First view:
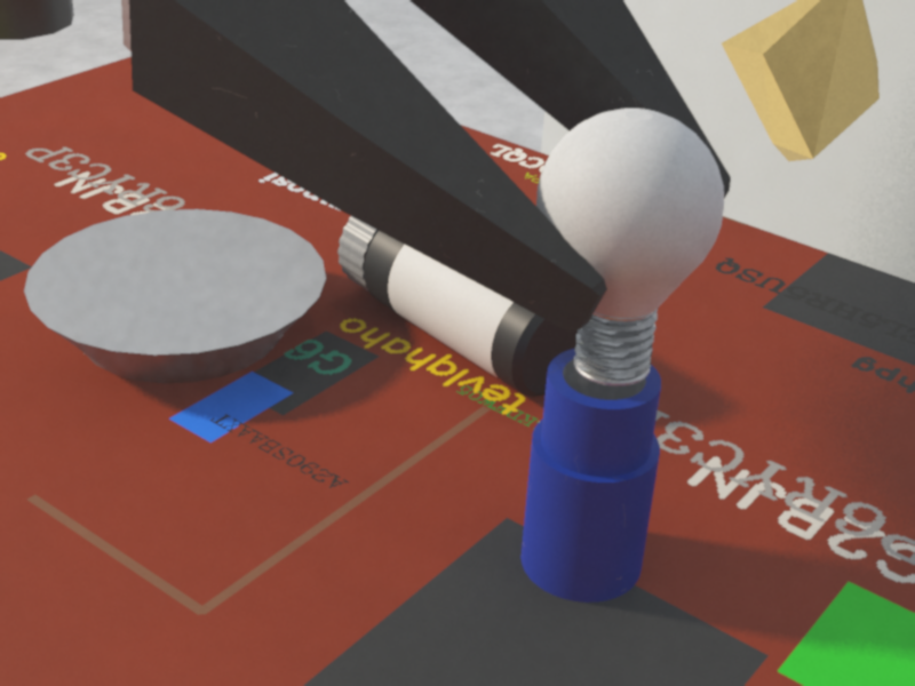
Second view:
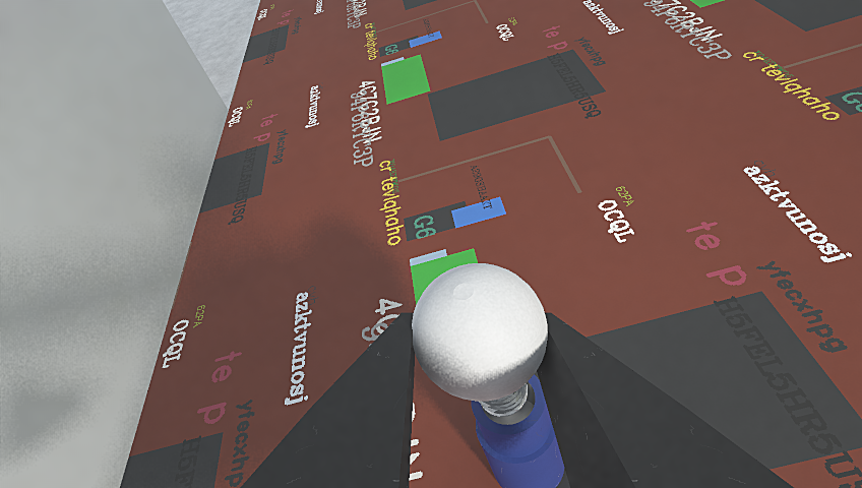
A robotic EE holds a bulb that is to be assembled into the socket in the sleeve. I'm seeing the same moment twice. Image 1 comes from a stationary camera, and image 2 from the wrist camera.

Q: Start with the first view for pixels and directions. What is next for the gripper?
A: Swing the bulb's back end 2 degrees towards the camera, pivoting on its bottom. Shift the bulb 1.3 mm left. Then slide it straight in.
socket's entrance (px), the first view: [604, 376]
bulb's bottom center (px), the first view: [611, 367]
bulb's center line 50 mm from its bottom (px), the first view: [635, 151]
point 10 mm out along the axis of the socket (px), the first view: [609, 337]
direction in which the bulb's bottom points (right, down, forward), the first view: [-0.03, 0.87, 0.50]
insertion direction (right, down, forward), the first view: [-0.05, 0.85, 0.53]
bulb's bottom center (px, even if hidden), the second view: [502, 393]
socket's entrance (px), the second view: [507, 398]
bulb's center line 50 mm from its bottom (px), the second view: [470, 308]
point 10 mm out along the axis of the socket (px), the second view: [502, 383]
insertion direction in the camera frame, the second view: [0.25, 0.68, 0.69]
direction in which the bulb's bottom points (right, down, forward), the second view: [0.27, 0.65, 0.71]
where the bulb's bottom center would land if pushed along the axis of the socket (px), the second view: [503, 396]
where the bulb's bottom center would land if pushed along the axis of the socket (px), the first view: [610, 376]
